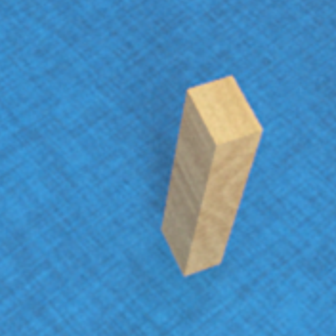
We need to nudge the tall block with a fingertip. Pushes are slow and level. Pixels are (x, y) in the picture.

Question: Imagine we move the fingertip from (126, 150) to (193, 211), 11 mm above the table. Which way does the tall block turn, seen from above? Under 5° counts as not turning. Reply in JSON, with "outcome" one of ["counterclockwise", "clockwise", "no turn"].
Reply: {"outcome": "clockwise"}
